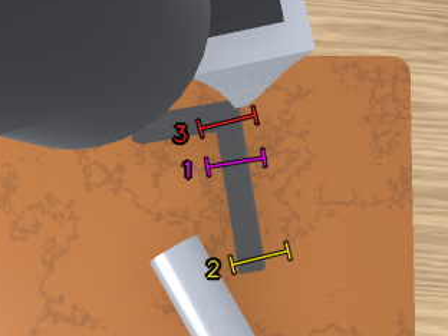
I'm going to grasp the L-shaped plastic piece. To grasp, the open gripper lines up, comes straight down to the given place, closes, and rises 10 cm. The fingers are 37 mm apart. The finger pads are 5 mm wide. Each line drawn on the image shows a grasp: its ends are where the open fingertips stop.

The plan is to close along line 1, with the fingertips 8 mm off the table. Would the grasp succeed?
Yes.
